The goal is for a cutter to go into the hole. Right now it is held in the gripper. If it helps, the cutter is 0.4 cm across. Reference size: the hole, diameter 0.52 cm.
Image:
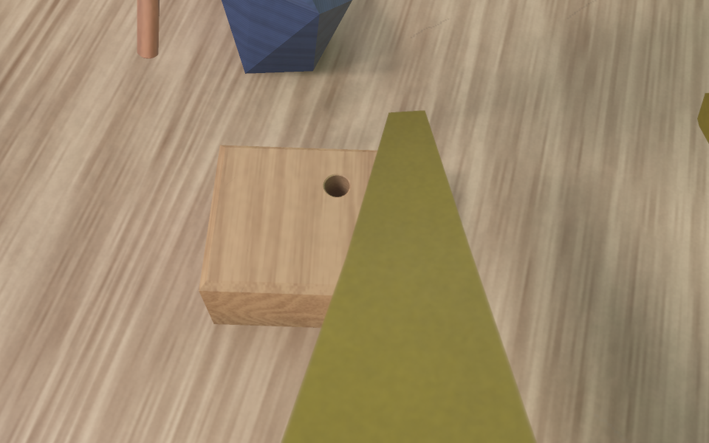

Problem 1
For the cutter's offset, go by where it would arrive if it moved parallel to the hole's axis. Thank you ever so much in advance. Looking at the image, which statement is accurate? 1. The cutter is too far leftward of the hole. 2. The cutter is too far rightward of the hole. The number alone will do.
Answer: 1
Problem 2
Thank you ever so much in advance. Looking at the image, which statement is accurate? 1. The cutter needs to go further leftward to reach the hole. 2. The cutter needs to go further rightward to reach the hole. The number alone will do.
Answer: 2
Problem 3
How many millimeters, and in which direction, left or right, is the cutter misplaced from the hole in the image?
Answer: 31 mm, left
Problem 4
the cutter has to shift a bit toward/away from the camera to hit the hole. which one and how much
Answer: toward, 27 mm
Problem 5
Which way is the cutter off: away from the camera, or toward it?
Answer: away
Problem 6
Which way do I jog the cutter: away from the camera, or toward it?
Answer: toward
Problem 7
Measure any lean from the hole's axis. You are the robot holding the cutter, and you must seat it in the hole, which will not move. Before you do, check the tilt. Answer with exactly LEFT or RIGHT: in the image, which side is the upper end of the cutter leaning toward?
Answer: RIGHT
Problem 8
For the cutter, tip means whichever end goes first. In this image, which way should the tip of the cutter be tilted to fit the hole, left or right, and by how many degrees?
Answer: Right, 15 degrees
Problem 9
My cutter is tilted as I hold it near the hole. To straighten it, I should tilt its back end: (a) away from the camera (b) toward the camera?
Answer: b
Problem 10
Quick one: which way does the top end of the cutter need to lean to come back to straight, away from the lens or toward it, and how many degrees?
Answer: Toward the lens, 14°
